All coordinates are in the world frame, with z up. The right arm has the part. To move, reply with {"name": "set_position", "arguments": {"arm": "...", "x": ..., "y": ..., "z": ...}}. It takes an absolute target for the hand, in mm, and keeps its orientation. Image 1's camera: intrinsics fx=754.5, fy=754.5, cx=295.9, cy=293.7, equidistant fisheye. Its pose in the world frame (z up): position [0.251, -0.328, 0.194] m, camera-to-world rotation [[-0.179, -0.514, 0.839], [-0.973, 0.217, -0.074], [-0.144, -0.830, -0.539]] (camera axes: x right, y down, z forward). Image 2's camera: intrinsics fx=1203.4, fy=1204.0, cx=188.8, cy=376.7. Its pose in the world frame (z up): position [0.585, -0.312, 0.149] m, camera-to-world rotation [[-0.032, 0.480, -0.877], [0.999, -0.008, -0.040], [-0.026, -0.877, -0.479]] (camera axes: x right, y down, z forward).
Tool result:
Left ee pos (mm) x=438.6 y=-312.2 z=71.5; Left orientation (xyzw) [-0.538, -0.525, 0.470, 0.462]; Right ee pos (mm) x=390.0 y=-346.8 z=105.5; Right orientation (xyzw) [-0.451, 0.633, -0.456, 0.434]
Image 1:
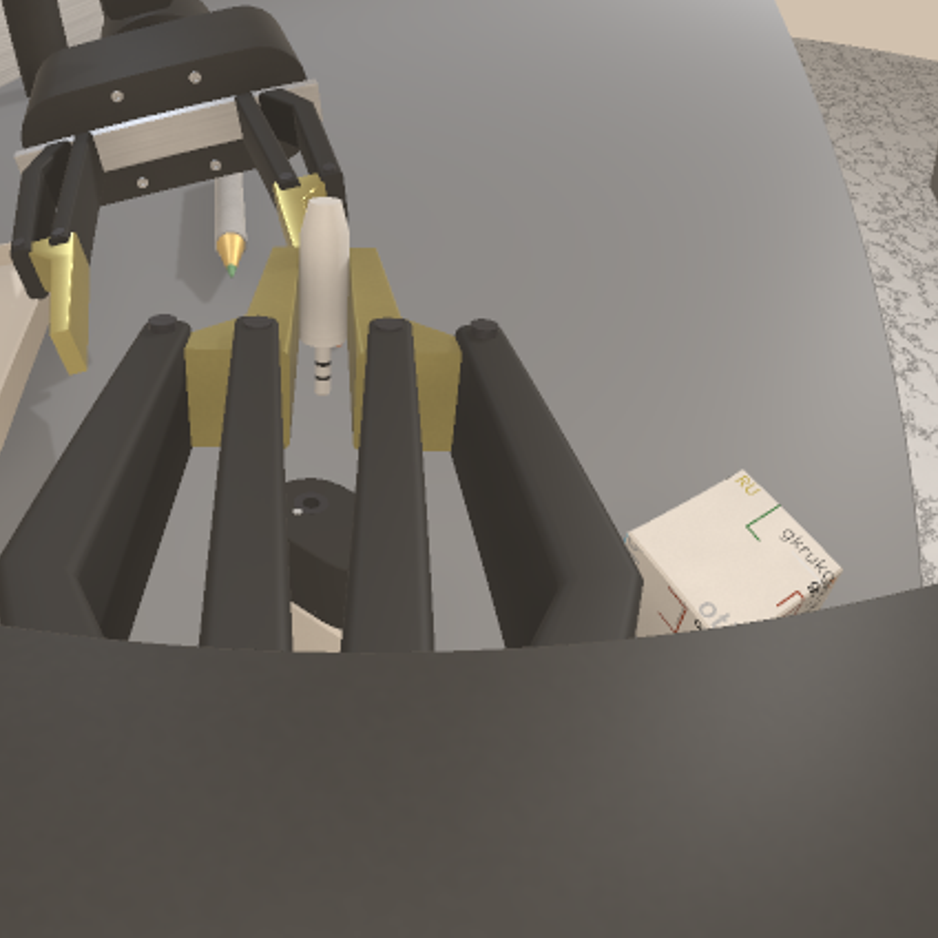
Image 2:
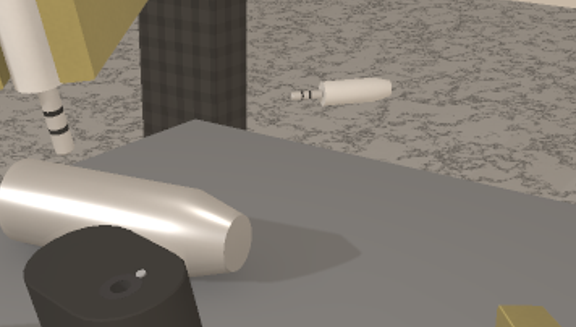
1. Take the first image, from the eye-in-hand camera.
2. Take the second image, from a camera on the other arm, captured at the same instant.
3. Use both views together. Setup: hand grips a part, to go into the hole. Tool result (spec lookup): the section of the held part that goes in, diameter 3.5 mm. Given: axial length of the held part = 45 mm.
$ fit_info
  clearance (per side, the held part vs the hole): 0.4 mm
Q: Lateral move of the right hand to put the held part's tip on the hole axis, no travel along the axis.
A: {"name": "set_position", "arguments": {"arm": "right", "x": 388.7, "y": -345.0, "z": 106.1}}
